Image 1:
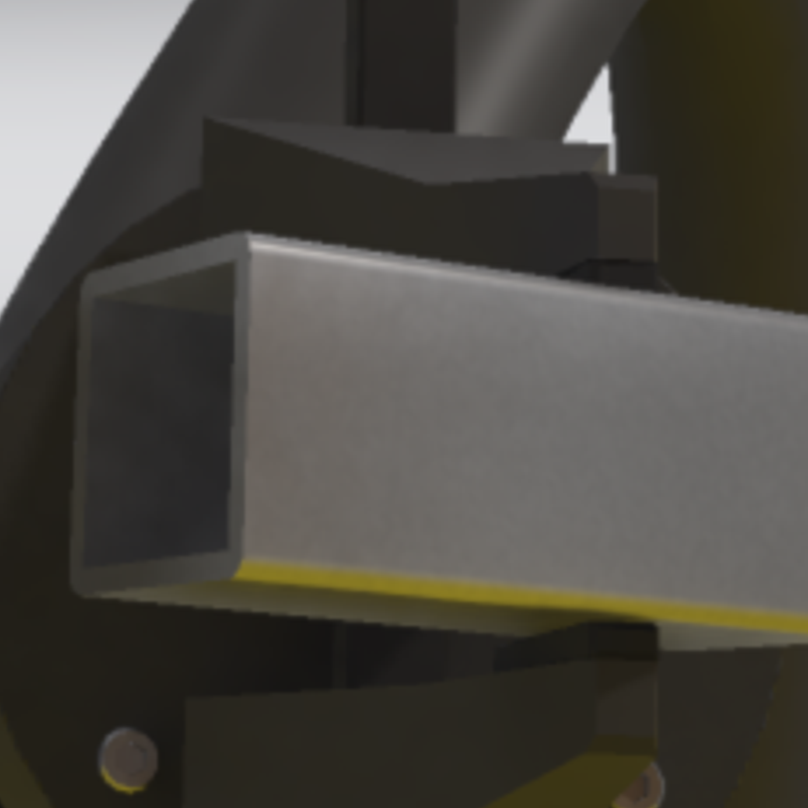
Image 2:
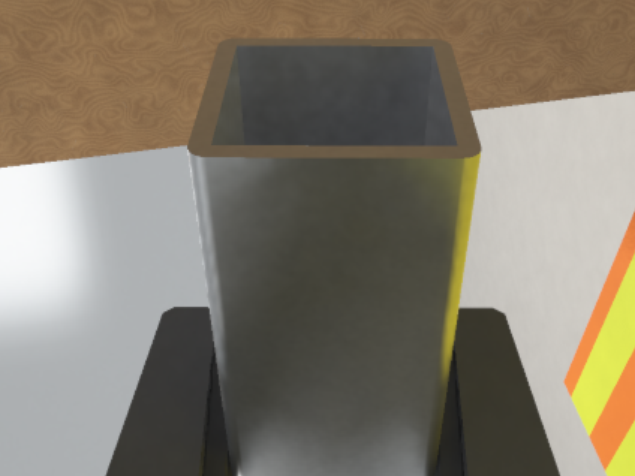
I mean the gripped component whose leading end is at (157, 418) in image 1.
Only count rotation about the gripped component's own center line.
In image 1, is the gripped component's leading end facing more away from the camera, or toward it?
Toward
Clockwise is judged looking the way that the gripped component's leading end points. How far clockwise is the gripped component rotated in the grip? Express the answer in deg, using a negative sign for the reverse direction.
0
